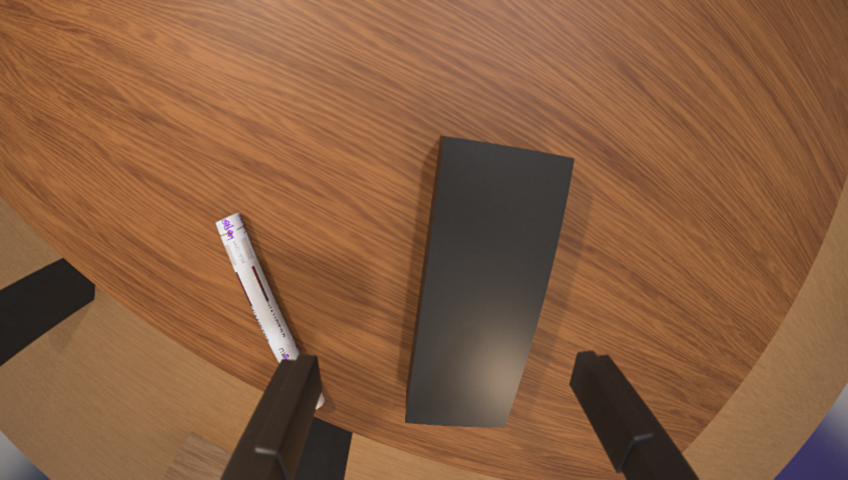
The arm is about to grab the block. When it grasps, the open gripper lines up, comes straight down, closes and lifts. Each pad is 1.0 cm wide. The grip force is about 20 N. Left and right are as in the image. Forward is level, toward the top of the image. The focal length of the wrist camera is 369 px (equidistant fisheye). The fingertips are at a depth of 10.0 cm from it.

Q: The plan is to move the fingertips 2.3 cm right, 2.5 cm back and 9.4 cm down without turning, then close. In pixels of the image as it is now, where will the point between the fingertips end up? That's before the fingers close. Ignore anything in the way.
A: (477, 304)

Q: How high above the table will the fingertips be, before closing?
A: 2.4 cm

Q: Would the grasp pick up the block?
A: Yes
